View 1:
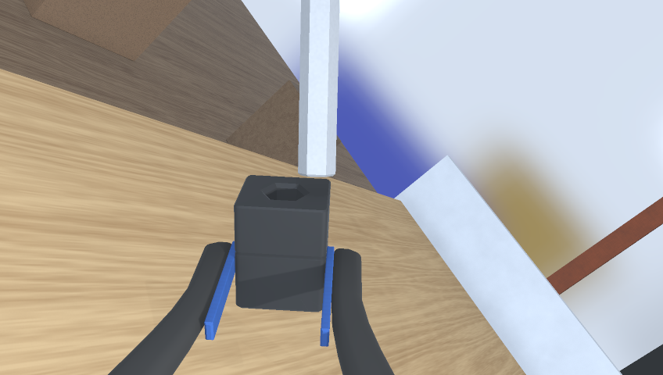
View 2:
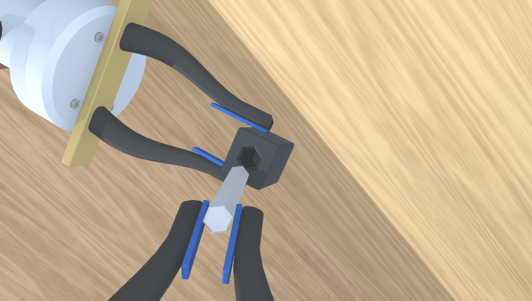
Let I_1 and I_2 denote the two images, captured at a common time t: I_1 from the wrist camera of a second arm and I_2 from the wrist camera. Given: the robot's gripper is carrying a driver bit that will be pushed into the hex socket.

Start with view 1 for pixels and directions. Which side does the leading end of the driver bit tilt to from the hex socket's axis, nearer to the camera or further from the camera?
Nearer
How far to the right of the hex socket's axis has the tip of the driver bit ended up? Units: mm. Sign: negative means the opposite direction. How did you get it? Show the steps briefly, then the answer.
Leading end at [316, 175], hex socket at [285, 191]
Gap along the axis ≈ 4.3 mm
Pushed straight in, it lands at [316, 193]
Its miss has a component of 31.1 px to the right
Scale that way ≈ 4.38 px/mm
Offset = 31.1 / 4.38 = 7.1 mm
Answer: +7.1
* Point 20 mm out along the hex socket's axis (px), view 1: [286, 106]
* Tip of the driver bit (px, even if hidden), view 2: [238, 175]
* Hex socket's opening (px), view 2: [249, 158]
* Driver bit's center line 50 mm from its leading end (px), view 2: [223, 208]
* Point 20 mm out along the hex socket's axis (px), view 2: [230, 162]
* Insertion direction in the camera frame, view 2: [0.30, -0.05, 0.95]
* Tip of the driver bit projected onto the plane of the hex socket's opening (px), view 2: [242, 174]
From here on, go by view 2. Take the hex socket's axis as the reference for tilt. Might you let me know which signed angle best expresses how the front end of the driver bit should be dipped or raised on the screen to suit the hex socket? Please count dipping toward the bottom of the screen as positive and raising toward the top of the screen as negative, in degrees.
+9°
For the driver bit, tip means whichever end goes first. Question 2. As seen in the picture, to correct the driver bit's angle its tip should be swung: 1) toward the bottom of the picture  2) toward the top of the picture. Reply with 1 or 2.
1
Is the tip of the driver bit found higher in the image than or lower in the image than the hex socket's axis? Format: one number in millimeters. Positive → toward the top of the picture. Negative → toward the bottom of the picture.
-5.6
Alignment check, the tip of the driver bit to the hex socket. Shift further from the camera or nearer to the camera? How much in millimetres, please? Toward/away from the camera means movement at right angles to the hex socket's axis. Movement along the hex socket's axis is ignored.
Nearer, 4.4 mm
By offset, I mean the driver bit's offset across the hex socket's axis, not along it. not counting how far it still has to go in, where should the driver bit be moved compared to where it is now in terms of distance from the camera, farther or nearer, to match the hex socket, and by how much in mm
nearer, 4.4 mm
